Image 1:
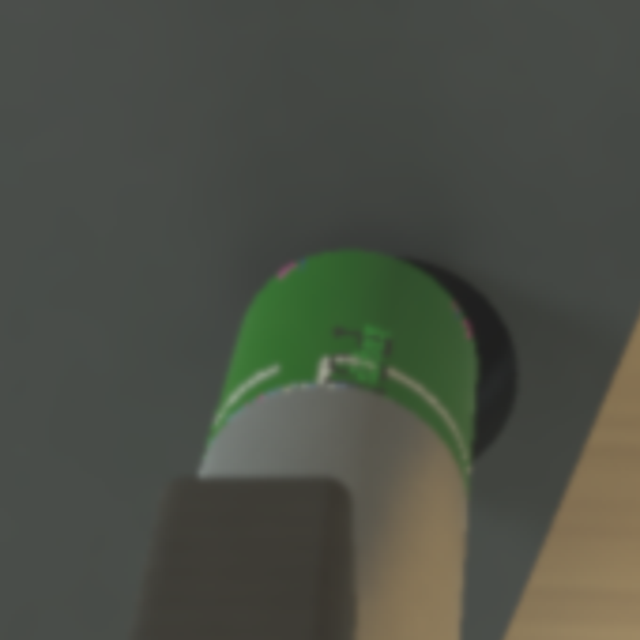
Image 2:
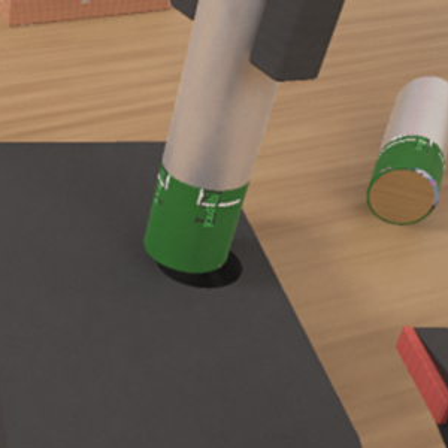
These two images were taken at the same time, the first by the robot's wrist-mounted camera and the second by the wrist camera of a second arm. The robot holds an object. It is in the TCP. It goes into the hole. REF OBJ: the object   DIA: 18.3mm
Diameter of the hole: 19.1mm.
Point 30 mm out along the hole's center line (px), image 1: (354, 587)
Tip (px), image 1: (357, 363)
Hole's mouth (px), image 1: (397, 375)
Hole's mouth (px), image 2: (198, 262)
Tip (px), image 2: (185, 249)

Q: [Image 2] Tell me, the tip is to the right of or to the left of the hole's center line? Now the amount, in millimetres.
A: Left, 3.5 mm

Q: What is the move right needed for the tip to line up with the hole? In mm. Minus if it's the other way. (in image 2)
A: 3.5
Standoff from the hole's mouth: 2.7 mm
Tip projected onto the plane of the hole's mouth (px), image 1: (361, 347)
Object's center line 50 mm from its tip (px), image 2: (243, 27)
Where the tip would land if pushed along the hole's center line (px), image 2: (182, 259)
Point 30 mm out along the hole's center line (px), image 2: (227, 140)

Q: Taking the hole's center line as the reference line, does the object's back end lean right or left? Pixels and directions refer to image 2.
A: Right

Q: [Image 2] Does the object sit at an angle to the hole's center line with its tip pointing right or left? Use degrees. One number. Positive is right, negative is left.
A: -2
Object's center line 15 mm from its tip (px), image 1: (340, 464)

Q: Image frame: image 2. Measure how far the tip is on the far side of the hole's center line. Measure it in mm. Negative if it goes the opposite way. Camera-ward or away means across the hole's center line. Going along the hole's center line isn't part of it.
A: 0.0
